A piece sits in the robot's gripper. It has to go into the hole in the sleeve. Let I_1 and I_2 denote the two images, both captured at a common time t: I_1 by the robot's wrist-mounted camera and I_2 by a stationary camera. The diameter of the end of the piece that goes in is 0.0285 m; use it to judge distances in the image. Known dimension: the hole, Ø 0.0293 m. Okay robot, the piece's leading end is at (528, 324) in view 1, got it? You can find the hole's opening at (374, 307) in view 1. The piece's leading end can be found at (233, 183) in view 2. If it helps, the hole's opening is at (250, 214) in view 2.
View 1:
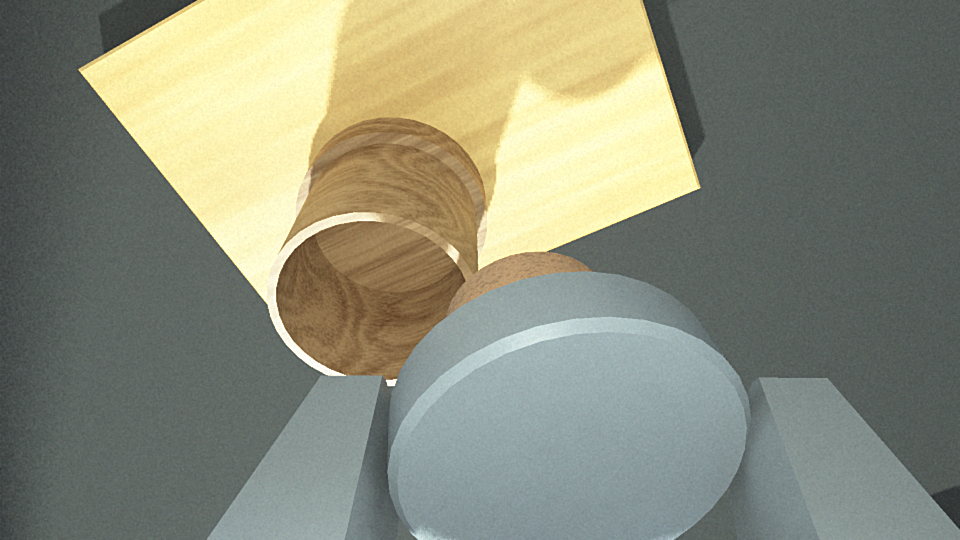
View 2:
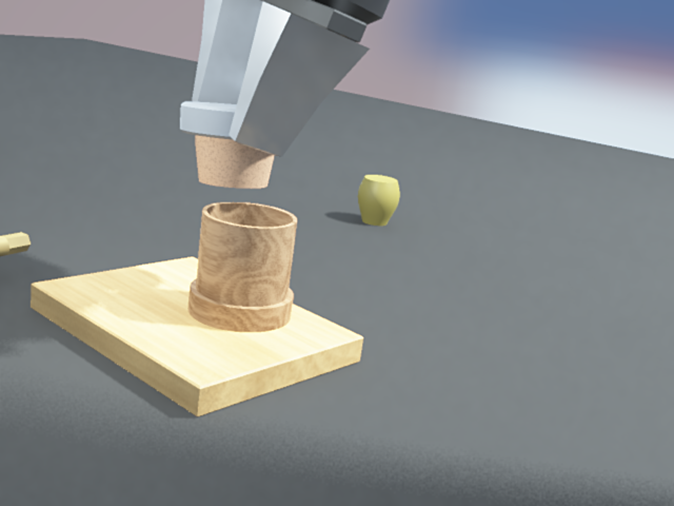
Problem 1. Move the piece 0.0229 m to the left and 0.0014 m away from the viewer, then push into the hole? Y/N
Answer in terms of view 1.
No. Tilt the piece's rear end 5.4 degrees to the left, pivoting on its leading end. Then make that move, and guide it straight in.
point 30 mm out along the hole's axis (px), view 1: (340, 463)
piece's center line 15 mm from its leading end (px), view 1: (550, 396)
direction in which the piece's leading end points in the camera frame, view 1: [-0.12, -0.51, 0.85]
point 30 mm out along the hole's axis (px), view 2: (259, 126)
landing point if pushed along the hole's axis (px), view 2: (231, 197)
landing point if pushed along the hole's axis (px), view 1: (525, 304)
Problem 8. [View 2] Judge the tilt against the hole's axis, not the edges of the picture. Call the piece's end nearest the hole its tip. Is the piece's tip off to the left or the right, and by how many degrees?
The right, 2.0°
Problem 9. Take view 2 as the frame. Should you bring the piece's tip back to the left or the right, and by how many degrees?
The left, 2.0°
